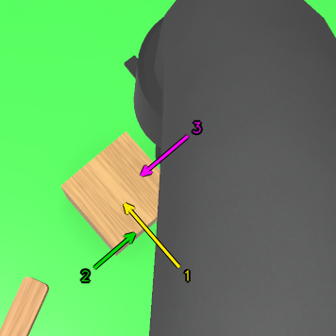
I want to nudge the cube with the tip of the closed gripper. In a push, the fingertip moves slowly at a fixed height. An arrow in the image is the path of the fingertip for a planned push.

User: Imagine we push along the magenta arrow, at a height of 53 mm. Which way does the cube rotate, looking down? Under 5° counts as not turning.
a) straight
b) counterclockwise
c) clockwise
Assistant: a
